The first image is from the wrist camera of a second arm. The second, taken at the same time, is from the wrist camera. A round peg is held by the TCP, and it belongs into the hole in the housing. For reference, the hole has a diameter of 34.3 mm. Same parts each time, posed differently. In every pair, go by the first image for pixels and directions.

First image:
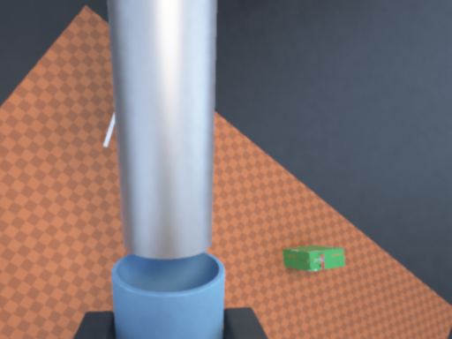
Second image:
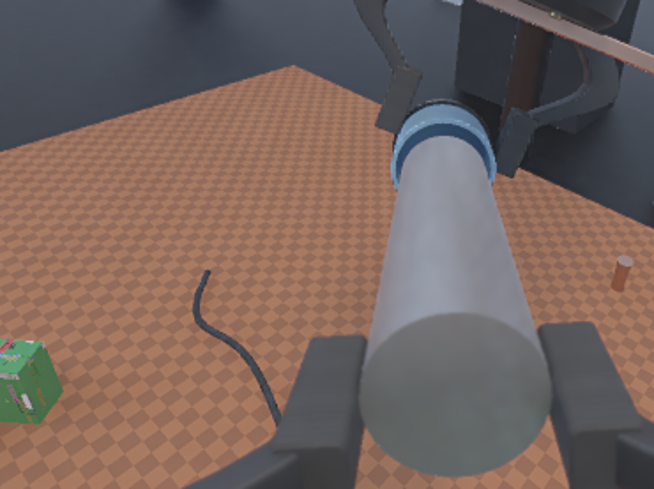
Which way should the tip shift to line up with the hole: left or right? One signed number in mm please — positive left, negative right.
0
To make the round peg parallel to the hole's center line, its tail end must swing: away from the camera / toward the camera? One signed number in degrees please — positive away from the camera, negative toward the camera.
0
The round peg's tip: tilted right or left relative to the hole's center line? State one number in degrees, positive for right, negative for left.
0

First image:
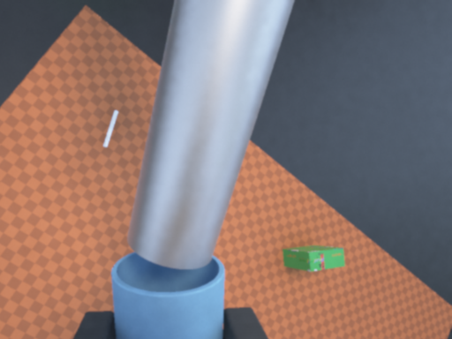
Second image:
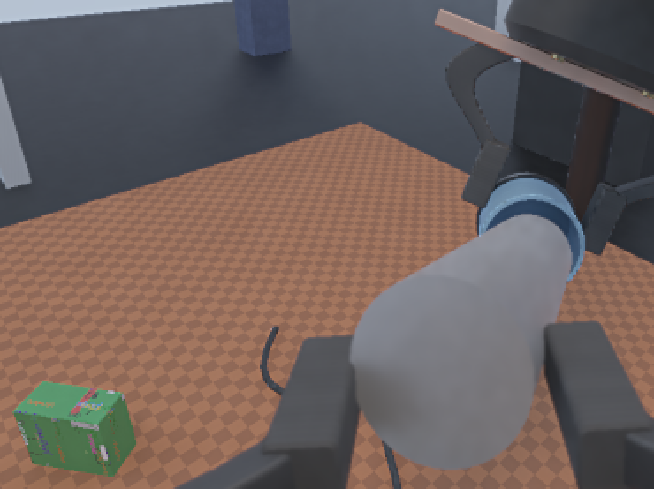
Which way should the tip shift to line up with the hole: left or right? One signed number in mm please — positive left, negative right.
1
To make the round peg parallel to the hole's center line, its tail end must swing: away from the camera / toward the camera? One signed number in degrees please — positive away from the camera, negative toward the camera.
6
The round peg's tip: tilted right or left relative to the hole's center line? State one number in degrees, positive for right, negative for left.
-14

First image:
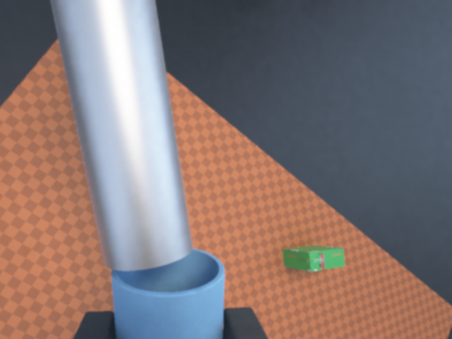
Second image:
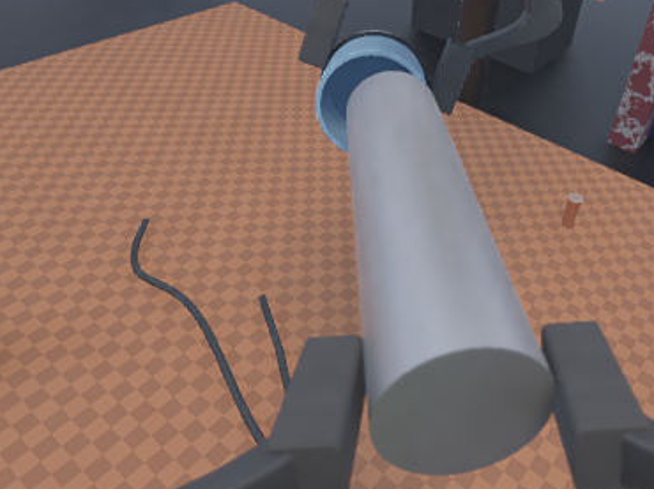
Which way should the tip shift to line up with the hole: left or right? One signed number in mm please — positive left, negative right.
-6
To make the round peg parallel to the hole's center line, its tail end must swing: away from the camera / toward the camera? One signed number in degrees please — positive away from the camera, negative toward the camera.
-6
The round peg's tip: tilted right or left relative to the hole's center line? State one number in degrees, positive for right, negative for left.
8
